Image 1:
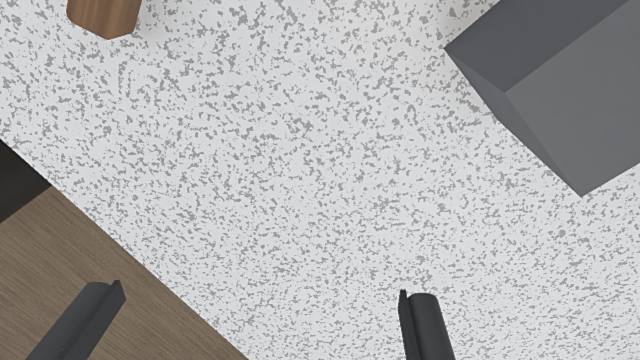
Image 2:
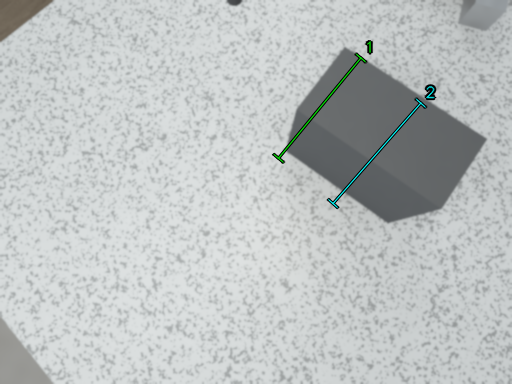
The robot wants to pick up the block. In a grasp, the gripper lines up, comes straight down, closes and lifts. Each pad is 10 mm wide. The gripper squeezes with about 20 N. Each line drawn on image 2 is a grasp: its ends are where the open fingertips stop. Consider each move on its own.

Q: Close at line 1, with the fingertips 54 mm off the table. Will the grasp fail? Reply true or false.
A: false

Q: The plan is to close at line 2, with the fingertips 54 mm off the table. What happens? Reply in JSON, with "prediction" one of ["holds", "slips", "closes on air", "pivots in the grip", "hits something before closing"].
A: {"prediction": "holds"}
